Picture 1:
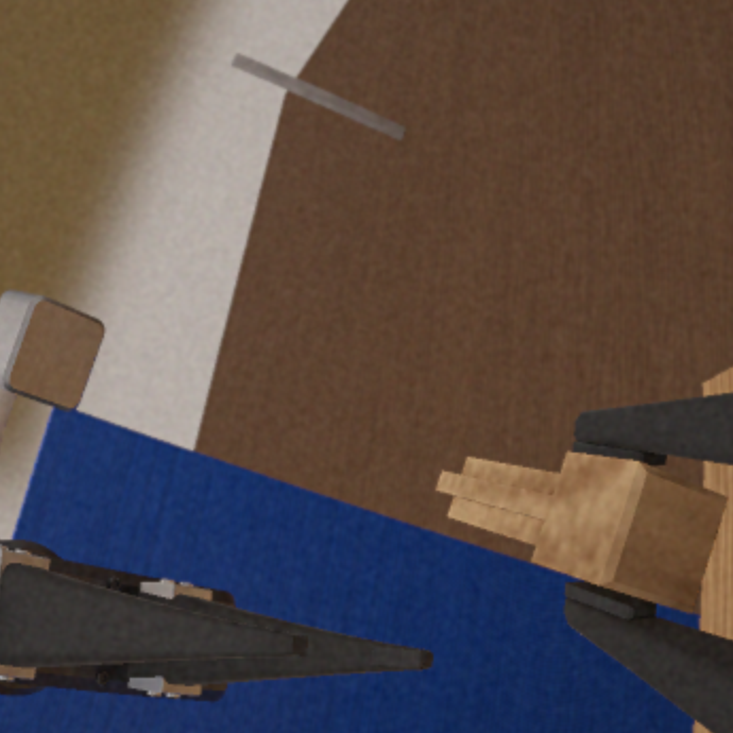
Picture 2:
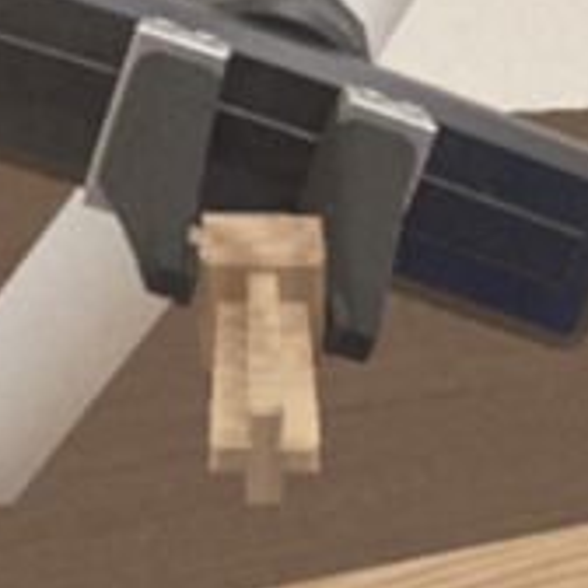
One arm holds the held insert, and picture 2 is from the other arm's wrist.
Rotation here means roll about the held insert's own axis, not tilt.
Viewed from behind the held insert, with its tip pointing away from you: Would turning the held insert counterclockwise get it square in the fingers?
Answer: Yes

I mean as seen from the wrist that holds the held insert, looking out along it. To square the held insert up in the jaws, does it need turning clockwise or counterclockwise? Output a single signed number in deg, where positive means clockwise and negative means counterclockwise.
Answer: -19

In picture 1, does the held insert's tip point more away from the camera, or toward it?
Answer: Away
